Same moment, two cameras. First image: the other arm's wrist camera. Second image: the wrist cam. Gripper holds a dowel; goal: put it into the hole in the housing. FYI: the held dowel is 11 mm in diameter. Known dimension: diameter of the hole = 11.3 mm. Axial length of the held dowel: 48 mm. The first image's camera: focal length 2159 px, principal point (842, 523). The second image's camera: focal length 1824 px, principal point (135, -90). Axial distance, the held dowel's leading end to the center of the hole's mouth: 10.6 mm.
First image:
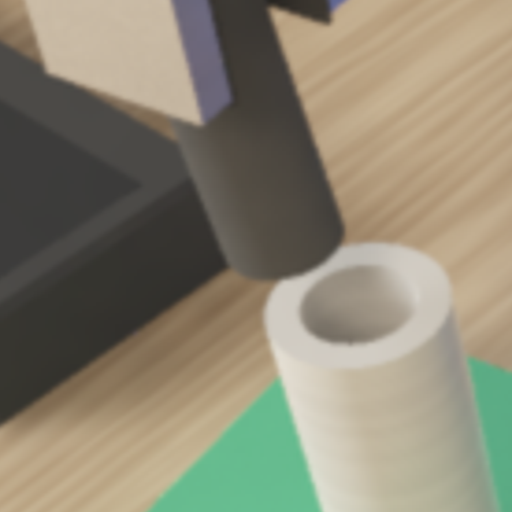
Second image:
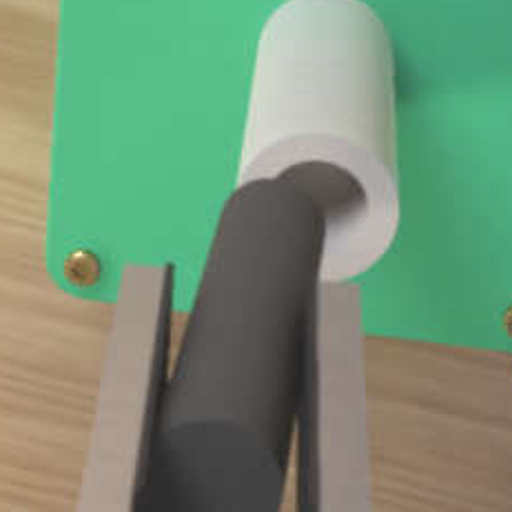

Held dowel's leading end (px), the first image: (285, 240)
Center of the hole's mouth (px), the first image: (358, 304)
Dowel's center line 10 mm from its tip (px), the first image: (253, 155)
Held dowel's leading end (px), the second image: (272, 227)
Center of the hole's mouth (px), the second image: (316, 208)
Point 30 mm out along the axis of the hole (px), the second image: (307, 351)
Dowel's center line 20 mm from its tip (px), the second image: (251, 316)
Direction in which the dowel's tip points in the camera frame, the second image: [0.17, -0.24, 0.96]
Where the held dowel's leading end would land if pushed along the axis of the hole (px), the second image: (277, 183)
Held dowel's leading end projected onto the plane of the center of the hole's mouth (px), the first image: (309, 325)

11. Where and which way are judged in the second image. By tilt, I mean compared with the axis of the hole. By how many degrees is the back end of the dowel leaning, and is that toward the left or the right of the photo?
2.9°, toward the left.

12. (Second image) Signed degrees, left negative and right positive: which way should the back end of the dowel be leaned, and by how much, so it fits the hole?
+2.9°

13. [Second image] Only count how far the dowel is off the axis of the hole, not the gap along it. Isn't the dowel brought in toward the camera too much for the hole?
Yes

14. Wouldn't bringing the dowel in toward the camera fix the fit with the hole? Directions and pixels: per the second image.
No

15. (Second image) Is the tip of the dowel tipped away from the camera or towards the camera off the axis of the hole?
Away

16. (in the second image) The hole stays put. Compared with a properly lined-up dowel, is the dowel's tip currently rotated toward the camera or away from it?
The tip is rotated 2.3° away from the camera.
